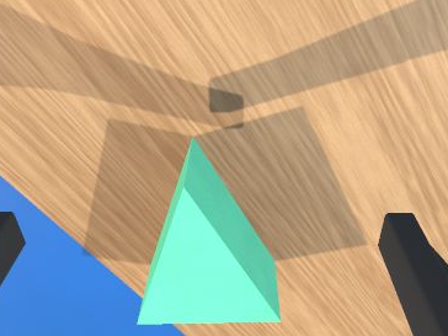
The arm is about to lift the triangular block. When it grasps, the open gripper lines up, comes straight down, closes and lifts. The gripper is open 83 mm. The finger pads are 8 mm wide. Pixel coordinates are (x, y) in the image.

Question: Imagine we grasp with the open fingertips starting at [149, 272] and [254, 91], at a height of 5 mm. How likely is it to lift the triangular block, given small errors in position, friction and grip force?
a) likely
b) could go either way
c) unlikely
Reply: c
